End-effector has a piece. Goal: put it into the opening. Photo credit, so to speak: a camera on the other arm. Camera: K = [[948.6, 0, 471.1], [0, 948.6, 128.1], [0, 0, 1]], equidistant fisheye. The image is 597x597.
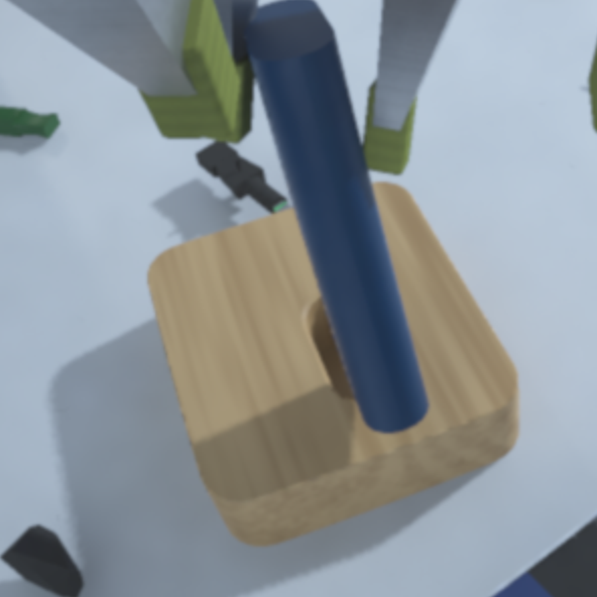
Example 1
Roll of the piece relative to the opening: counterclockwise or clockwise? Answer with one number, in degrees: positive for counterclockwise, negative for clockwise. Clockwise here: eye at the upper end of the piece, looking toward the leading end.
-4

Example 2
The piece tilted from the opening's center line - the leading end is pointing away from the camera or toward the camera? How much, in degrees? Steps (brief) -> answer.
If it were straight, the piece would be seen about 36° from end-on
It's seen about 49° from end-on
Its upper end leans 49 - 36 = 13° away from the camera, so its leading end points toward the camera
Answer: Toward, 13 deg

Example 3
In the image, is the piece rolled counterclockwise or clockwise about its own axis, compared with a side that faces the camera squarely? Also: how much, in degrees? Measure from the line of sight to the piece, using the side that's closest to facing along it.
Counterclockwise, 4 deg

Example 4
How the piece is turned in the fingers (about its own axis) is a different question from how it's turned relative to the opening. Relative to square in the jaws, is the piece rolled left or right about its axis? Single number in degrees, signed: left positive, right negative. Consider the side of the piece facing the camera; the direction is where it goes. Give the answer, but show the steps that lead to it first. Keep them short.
Across its leading end, its midline runs from (353, 393) to (416, 372)
Square in the fingers, that would run from (353, 382) to (416, 382)
So it's rolled about 28° right
Answer: -28

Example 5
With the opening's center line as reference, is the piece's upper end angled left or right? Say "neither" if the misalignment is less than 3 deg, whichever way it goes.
Left

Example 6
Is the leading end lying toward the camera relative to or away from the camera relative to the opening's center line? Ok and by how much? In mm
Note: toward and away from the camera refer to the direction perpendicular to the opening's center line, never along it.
Toward, 22.1 mm

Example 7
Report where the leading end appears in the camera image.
(384, 383)

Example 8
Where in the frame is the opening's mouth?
(353, 340)

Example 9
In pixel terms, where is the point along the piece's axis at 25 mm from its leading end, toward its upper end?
(358, 294)

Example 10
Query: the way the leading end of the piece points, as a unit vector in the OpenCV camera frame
[0.16, 0.88, 0.45]

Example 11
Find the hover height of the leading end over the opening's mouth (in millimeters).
10.5 mm

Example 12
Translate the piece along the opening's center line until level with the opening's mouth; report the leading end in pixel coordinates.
(389, 409)
